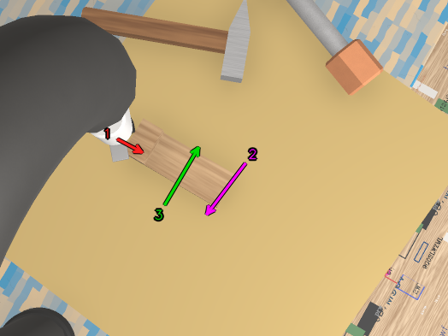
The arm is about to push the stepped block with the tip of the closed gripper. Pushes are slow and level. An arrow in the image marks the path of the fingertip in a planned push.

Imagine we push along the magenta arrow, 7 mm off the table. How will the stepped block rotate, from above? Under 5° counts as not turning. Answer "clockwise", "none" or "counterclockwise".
clockwise
